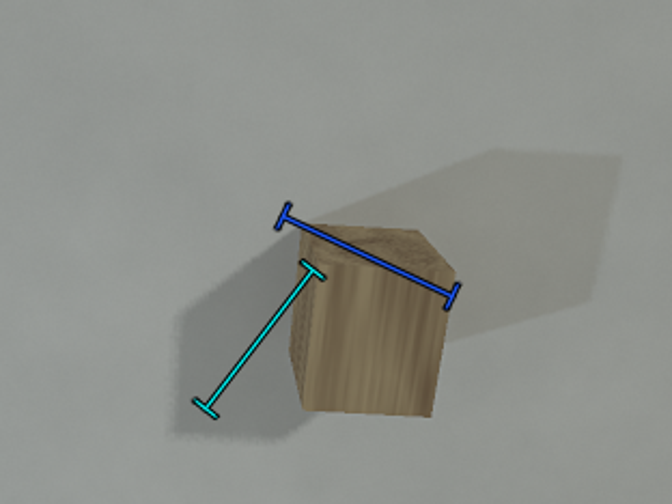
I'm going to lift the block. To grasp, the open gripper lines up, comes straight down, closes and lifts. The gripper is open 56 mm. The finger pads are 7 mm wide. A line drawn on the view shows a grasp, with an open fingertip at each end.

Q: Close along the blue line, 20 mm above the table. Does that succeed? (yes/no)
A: yes
